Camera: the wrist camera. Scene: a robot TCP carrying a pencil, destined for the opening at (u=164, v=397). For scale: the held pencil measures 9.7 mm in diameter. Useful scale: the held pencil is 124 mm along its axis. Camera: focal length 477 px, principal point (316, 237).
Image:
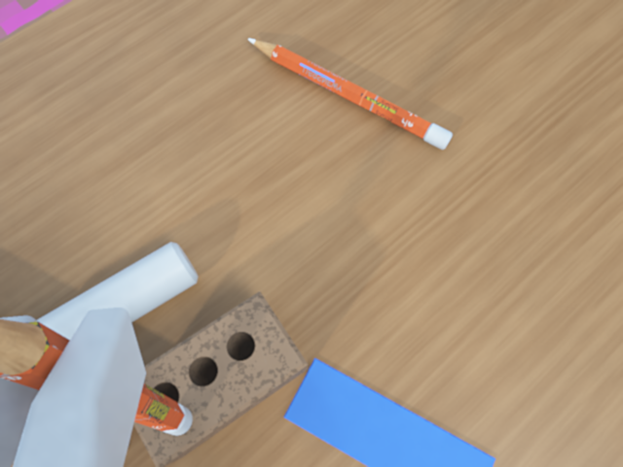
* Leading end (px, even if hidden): (179, 420)
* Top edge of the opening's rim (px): (165, 381)
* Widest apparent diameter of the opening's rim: 32 px
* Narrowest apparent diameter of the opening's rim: 29 px
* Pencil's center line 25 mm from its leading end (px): (159, 412)
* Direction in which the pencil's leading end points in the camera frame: [-0.01, 0.45, 0.89]
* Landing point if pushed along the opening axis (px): (181, 420)
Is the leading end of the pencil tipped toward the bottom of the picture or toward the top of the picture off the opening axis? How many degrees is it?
9° down
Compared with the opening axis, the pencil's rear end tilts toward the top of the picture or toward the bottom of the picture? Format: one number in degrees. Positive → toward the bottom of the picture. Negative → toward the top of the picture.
-9
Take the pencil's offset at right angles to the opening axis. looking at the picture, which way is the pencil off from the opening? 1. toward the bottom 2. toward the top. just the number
1
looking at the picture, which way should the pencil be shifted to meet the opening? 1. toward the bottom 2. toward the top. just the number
2
